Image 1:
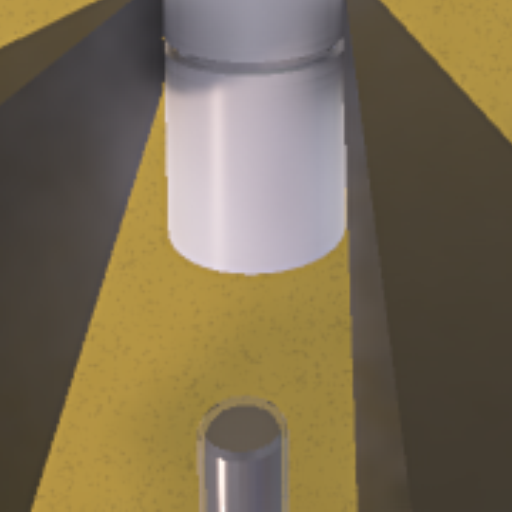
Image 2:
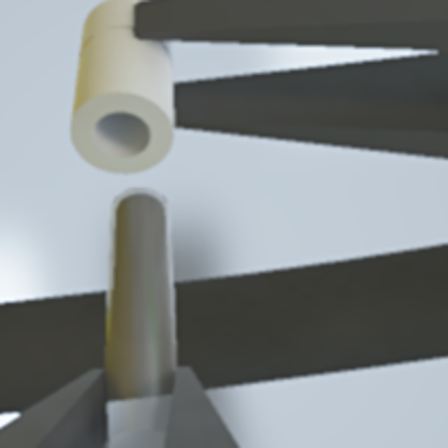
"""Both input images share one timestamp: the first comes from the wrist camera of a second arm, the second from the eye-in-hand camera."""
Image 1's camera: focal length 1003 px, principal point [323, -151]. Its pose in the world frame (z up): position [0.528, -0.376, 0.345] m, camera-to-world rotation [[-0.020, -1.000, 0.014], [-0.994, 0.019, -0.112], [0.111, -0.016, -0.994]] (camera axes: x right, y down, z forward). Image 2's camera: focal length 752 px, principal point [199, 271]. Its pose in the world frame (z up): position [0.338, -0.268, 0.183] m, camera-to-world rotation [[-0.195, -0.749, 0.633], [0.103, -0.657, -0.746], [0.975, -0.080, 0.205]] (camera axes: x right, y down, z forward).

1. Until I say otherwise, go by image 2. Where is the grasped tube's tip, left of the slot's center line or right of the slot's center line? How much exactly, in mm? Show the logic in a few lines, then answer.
Tip at [140, 207], slot at [122, 135]
Gap along the axis ≈ 26.6 mm
Pushed straight in, it lands at [142, 127]
Its miss has a component of 19.9 px right
Scale that way ≈ 4.27 px/mm
Offset = 19.9 / 4.27 = 4.7 mm
=> Right, 4.7 mm
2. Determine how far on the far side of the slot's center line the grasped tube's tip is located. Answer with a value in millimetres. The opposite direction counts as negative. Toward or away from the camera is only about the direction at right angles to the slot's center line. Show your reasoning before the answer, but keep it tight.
Image 2: tip at [140, 207], slot at [122, 135]
Image 1: tip at [242, 422], slot at [257, 224]
Let g be the gap along the axis, d the offset away from image 2's camera, and s the offset to the right in image 2
s ≈ 4.7 mm
In image 2 it looks 14.6 mm out along the axis: 0.63 g + 0.78 d - 0.02 s = 14.6
In image 1 it looks 25.6 mm out along the axis: 0.88 g - 0.02 d + 0.48 s = 25.6
Solving: g = 26.5 mm, d = -2.5 mm
=> -2.5
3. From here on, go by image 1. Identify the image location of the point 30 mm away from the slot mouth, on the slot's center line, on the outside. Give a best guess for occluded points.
[259, 419]
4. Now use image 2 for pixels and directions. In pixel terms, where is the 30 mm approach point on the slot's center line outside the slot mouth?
[117, 225]
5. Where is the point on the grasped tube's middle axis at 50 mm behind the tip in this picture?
[141, 414]
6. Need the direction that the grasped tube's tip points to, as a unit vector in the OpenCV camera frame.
[-0.05, -0.75, 0.66]
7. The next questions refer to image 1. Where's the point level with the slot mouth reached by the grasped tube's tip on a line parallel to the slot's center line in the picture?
[240, 243]
